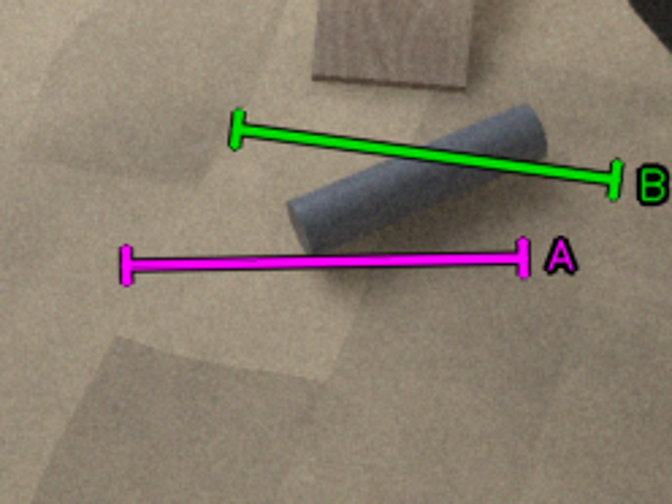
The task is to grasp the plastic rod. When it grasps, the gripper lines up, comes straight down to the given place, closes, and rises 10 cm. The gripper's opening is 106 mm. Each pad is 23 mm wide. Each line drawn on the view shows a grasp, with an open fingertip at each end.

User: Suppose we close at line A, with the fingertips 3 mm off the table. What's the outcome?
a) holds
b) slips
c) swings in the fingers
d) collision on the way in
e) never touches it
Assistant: b
